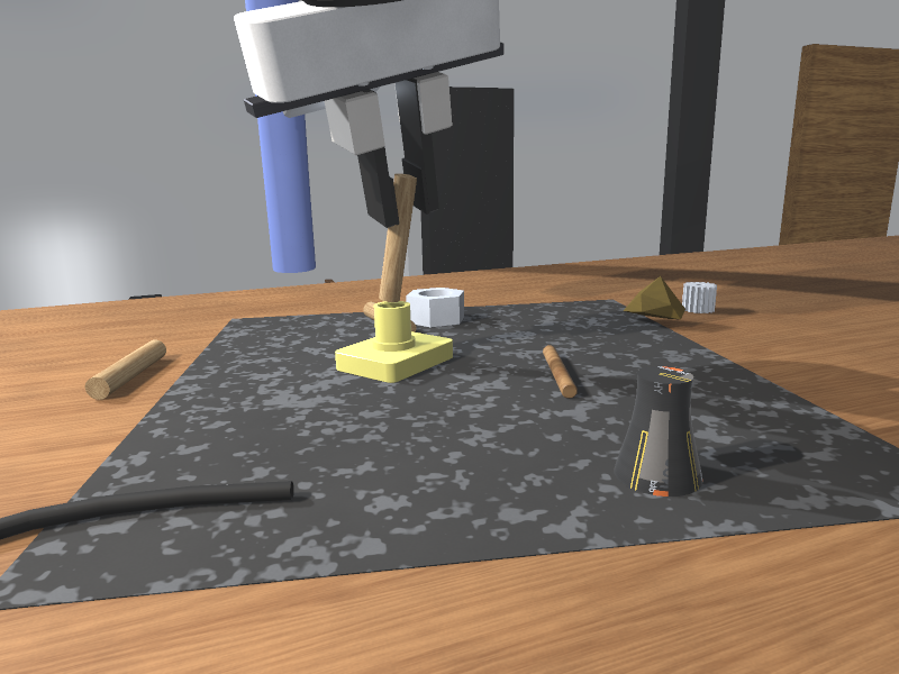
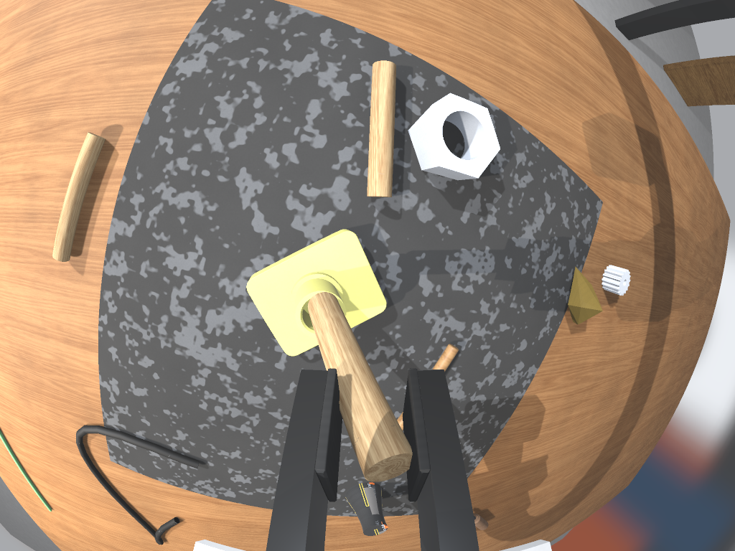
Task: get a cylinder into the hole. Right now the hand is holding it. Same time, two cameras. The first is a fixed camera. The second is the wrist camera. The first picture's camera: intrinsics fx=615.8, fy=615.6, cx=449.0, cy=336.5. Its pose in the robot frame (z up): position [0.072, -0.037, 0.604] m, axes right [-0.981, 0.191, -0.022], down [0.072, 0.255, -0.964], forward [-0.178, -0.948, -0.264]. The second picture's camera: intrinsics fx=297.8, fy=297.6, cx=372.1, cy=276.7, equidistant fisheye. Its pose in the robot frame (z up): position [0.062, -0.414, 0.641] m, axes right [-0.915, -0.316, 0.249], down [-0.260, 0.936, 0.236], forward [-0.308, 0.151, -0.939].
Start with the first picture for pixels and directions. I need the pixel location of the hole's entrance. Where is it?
(392, 304)
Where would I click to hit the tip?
(389, 298)
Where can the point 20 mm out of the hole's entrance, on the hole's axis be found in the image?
(390, 269)
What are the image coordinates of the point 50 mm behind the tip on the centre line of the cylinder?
(401, 211)
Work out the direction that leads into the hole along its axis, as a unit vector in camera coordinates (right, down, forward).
[0.02, 0.96, 0.26]
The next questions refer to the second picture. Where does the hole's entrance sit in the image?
(321, 315)
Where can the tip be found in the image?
(323, 305)
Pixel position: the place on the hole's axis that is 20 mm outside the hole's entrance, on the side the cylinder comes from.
(326, 336)
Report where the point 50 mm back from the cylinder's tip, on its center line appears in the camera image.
(363, 405)
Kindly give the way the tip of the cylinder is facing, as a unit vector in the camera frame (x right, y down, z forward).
[-0.33, -0.43, 0.84]
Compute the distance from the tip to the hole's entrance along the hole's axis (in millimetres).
2.6 mm
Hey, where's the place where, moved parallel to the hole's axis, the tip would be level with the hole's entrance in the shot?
(322, 303)
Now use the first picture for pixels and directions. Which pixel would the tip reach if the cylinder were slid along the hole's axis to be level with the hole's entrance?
(389, 302)
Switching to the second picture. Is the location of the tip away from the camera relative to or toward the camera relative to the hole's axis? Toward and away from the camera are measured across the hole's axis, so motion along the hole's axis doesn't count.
toward
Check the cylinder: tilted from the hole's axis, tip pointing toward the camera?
yes
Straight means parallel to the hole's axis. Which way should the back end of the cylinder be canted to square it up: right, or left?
It should be canted left.
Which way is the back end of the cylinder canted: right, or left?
It's canted right.
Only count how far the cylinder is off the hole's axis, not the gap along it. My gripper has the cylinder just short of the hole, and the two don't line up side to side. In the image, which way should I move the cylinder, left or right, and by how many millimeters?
Left, 1.7 mm
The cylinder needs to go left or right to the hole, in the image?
Left
